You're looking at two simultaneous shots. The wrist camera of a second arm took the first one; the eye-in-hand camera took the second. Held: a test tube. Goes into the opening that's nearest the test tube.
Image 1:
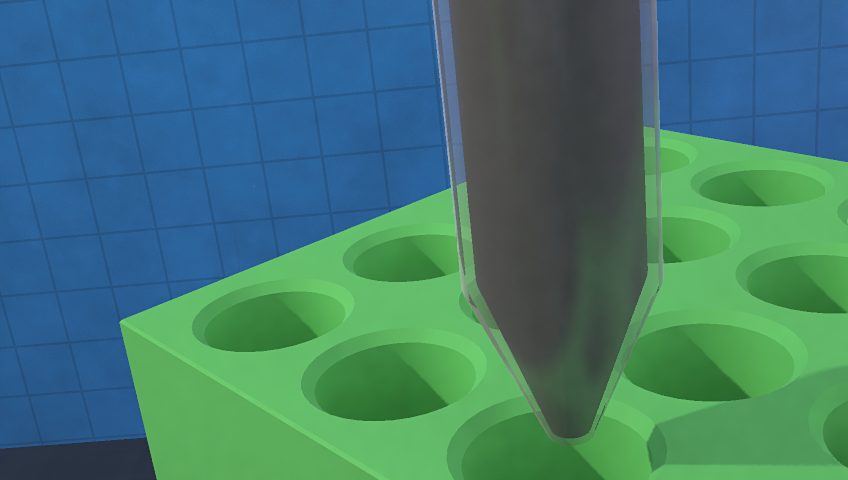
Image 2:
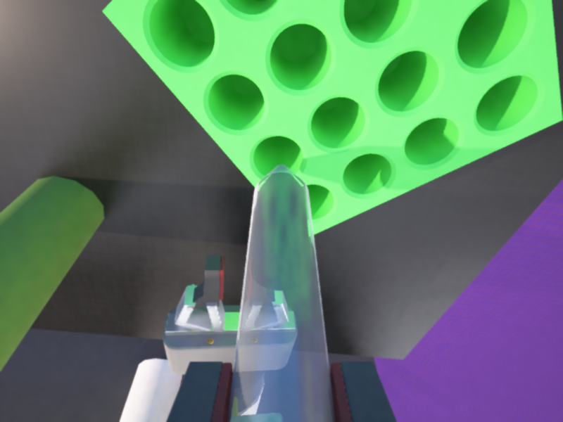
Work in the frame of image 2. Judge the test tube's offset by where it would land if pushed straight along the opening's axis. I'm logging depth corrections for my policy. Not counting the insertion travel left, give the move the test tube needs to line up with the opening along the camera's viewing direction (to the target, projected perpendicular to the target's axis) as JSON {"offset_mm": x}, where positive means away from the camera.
{"offset_mm": -3.1}
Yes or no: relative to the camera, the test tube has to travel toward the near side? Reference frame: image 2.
Yes
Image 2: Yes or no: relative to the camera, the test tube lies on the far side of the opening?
Yes
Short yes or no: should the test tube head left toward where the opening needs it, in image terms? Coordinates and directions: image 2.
Yes
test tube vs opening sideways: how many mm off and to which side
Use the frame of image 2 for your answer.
1.8 mm, right
